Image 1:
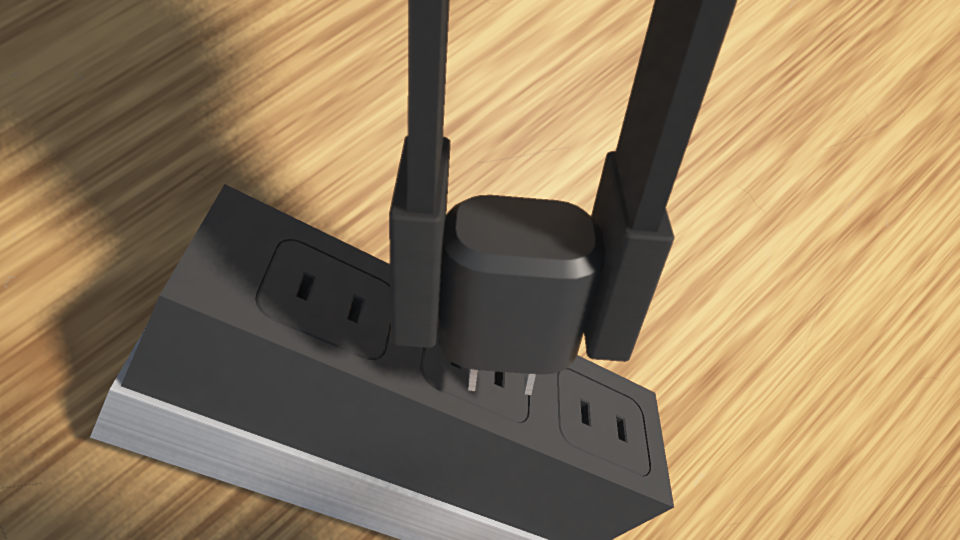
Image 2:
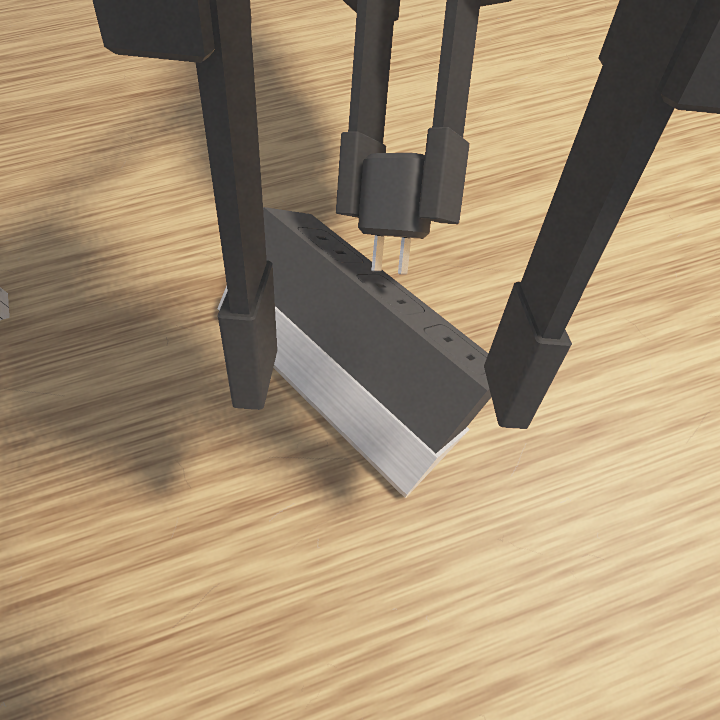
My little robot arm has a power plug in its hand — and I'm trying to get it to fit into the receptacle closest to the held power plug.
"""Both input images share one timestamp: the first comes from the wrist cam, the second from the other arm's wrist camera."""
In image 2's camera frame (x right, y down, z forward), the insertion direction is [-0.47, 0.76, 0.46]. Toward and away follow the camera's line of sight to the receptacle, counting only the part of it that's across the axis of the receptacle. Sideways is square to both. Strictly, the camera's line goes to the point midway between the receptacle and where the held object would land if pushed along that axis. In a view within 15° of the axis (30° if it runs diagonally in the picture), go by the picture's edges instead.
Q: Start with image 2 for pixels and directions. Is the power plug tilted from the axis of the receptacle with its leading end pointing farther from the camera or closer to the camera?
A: Closer
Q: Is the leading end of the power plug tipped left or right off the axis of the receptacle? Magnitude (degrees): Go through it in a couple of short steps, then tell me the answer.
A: Leading end at x=389, y=272
30 mm back along its center line: x=396, y=199
If it were straight, that would be at x=426, y=209
The difference has a component of 31.6 px left
At about 2.46 px/mm, that's 31.6 / 2.46 = 12.8 mm
Its rear end leans asin(12.8 / 30) = 25° that way, so its leading end points right
Answer: Right, 25°
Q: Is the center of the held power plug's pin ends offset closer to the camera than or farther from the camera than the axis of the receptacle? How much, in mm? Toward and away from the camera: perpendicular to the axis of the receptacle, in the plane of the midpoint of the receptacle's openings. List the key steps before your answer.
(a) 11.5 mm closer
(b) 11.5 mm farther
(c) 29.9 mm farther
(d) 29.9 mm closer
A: Image 2: leading end at x=389, y=272, receptacle at x=391, y=293
Image 1: leading end at x=499, y=382, receptacle at x=478, y=364
Let g be the gap along the axis, d the offset away from image 2's camera, and s the offset to the right in image 2
s ≈ -5.5 mm
In image 2 it looks 7.0 mm out along the axis: 0.95 g + 0.31 d = 7.0
In image 1 it looks 6.3 mm across the axis (down is positive): -0.82 d + 0.57 s = 6.3
Solving: g = 11.1 mm, d = -11.5 mm
Answer: a
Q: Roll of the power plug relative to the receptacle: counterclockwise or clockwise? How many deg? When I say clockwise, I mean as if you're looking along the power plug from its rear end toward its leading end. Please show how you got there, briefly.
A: Across its leading end, its midline runs from x=374, y=271 to x=404, y=274
Matched to the receptacle, that would run from x=375, y=271 to x=403, y=274
So it's rolled about 2° counterclockwise
Answer: Counterclockwise, 2°
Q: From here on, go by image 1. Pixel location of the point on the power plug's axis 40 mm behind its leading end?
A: x=521, y=251
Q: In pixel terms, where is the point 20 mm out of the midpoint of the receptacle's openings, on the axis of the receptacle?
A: x=524, y=321
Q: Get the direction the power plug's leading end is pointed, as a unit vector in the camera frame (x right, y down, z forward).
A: [-0.08, 0.73, 0.68]
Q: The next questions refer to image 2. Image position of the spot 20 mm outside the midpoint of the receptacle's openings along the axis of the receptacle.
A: x=413, y=256
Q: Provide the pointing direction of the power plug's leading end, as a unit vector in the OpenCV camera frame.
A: [-0.08, 0.97, 0.24]
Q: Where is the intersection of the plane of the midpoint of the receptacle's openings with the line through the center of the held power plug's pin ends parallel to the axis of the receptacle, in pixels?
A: x=376, y=294
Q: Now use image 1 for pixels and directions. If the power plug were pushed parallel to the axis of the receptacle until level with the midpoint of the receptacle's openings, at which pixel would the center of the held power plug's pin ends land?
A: x=473, y=405
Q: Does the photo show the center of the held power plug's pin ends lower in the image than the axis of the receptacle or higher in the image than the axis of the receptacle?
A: Lower
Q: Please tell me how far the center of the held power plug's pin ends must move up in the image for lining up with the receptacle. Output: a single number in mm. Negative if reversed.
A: 6.6
